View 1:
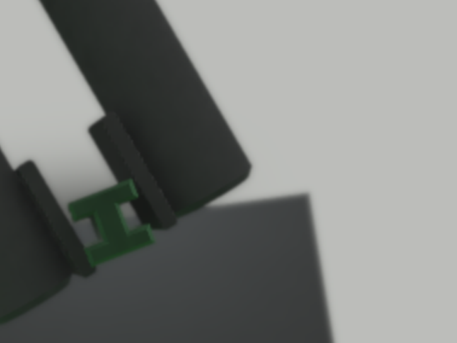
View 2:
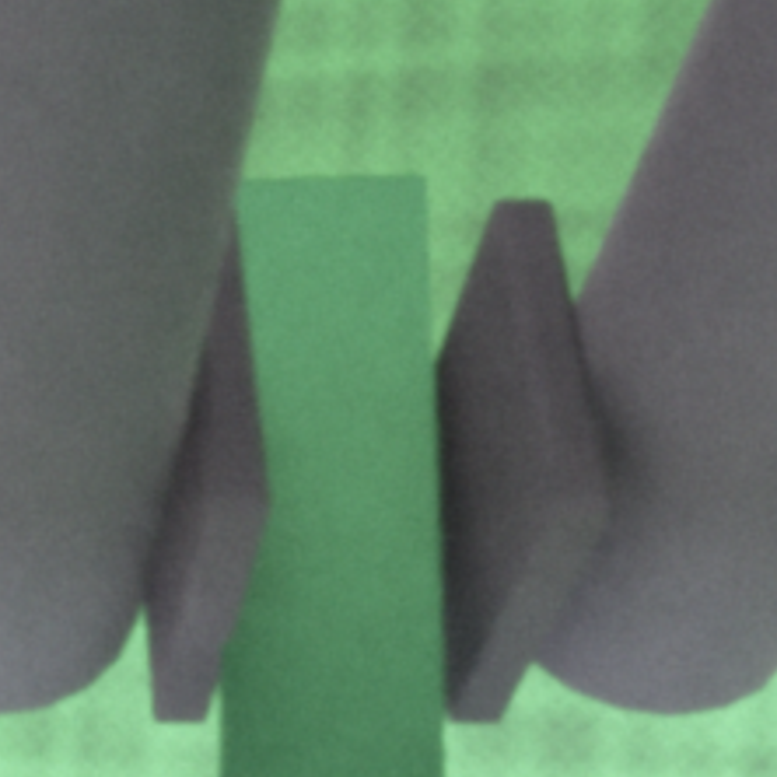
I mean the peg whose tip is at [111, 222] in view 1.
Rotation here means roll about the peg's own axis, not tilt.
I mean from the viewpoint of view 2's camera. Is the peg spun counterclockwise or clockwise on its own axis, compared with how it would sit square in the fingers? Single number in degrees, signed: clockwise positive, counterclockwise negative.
-10
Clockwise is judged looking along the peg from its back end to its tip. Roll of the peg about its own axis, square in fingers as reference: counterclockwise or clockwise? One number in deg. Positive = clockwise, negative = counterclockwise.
-10
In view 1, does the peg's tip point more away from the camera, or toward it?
Toward
